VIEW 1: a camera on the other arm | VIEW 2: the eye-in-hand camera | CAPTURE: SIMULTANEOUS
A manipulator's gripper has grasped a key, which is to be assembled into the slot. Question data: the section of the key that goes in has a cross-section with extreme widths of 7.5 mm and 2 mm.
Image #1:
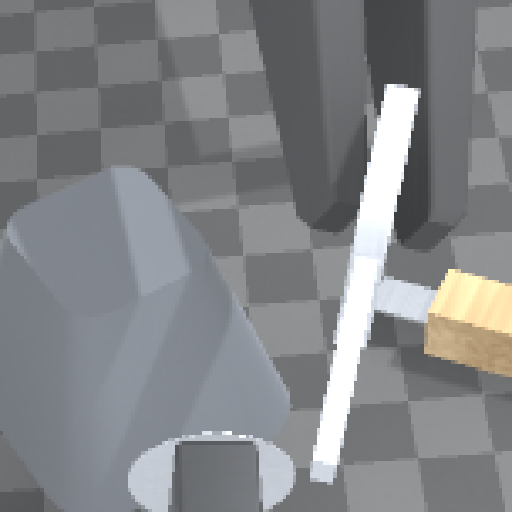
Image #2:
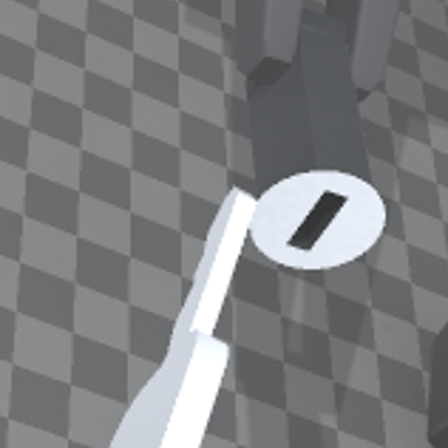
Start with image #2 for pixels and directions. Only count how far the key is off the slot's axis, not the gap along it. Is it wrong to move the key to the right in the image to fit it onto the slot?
No
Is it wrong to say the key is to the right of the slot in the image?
Yes
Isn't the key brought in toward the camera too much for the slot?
Yes
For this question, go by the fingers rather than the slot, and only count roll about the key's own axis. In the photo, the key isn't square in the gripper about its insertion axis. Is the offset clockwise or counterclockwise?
Clockwise
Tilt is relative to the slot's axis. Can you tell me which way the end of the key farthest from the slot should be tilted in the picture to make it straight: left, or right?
Right
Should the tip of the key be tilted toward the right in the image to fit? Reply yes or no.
no
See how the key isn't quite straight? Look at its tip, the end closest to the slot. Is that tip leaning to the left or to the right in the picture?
Right
